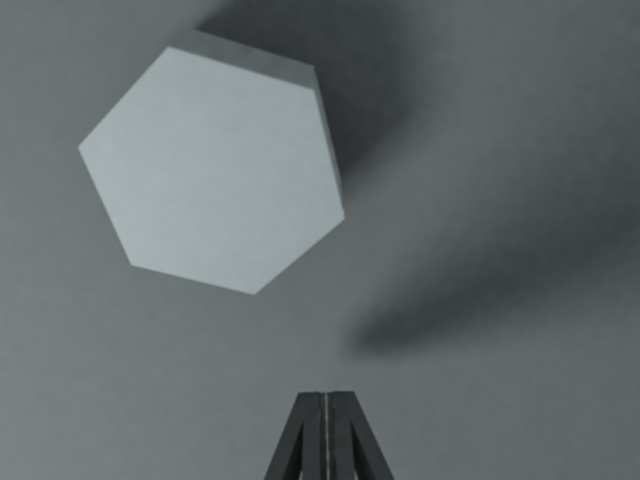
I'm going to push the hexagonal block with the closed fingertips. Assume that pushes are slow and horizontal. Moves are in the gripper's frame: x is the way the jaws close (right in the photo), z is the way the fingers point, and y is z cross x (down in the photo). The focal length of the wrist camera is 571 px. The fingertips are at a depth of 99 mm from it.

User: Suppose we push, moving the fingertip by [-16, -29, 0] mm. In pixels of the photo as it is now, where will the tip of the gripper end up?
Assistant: [212, 260]

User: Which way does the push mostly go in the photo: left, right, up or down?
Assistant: up

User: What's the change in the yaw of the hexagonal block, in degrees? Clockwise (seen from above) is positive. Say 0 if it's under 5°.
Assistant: 8

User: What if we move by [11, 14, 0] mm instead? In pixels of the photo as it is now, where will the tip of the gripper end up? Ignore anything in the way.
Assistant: [385, 460]
